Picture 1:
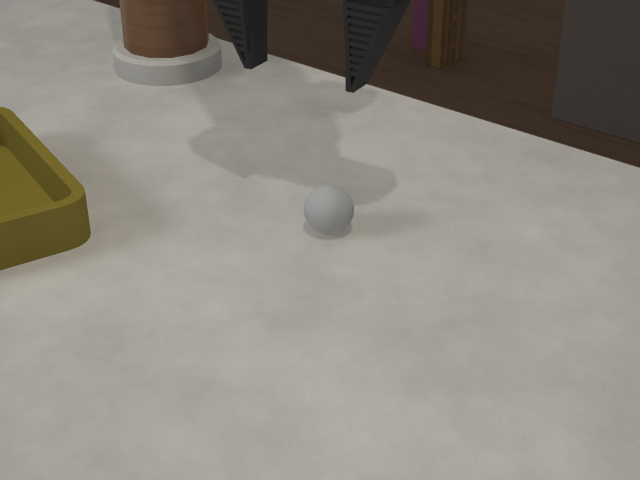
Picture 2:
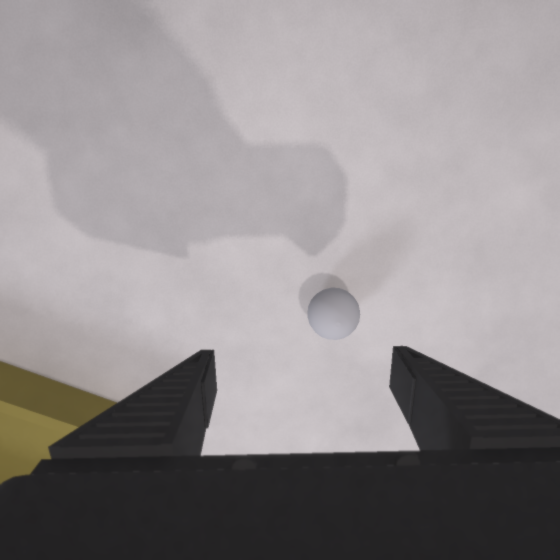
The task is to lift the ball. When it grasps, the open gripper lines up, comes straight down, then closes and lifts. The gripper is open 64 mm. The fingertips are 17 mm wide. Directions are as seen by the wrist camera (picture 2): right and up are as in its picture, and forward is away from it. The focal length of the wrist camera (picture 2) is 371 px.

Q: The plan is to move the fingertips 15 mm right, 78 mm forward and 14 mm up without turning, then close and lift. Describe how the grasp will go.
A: It's held firmly, and lifts cleanly.

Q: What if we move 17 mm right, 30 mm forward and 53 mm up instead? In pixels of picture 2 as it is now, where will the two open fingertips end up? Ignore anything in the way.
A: [266, 236] and [409, 233]

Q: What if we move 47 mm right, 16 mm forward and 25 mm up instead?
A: [337, 299] and [492, 297]
